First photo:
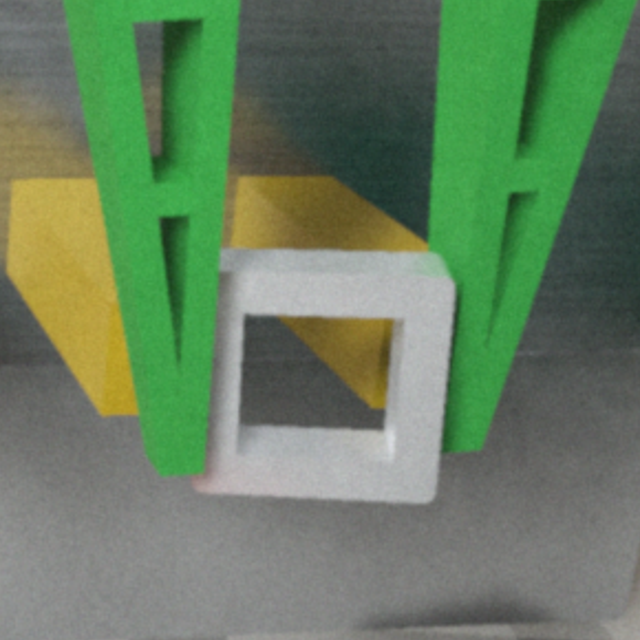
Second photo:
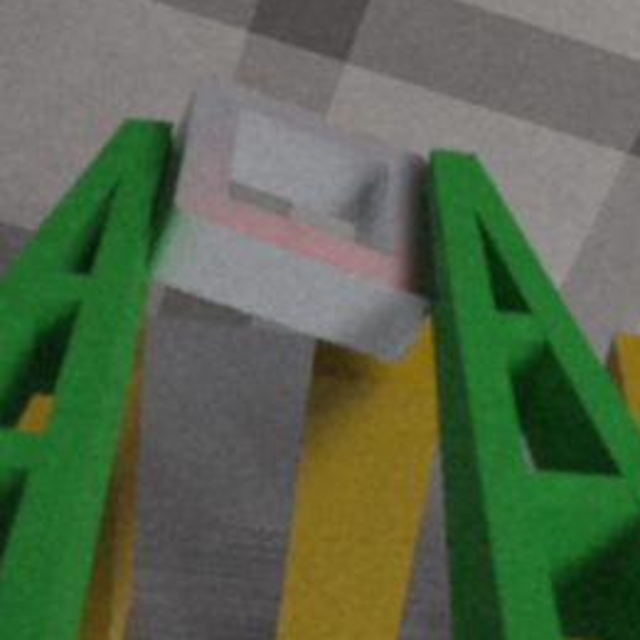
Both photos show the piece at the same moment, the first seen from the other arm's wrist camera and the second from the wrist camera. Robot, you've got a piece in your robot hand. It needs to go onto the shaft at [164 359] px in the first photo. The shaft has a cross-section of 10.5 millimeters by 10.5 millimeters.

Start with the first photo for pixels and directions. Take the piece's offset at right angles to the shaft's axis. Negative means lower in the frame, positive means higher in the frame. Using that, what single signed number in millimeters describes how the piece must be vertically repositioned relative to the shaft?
-3.8 mm
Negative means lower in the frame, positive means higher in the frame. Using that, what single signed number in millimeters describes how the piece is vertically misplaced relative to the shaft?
+3.8 mm
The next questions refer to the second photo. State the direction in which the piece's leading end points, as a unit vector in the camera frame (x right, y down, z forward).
[-0.43, 0.78, 0.45]
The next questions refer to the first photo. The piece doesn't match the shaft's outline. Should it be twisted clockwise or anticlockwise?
clockwise
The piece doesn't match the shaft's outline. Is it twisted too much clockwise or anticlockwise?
anticlockwise
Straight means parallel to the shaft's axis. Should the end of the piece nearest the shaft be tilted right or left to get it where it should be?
left
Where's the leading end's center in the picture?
(313, 360)
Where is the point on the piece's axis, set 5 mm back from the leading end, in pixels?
(317, 382)
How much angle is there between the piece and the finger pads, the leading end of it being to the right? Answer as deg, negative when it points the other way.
17
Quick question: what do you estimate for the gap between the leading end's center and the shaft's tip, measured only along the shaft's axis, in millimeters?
11.0
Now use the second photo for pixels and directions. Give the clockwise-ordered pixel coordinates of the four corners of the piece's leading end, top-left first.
(173, 133), (393, 215), (400, 368), (140, 279)
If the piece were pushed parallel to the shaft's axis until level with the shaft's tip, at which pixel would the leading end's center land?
(267, 360)
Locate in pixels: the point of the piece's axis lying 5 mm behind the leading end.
(307, 192)
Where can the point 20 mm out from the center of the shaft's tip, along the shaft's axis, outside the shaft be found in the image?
(416, 127)
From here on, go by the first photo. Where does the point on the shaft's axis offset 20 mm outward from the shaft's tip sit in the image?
(240, 453)
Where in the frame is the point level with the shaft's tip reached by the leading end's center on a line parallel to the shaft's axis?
(266, 313)
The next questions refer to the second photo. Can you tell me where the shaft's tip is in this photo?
(381, 341)
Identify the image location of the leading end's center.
(280, 243)
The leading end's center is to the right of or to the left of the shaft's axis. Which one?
Left
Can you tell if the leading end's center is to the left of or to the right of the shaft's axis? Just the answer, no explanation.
Left
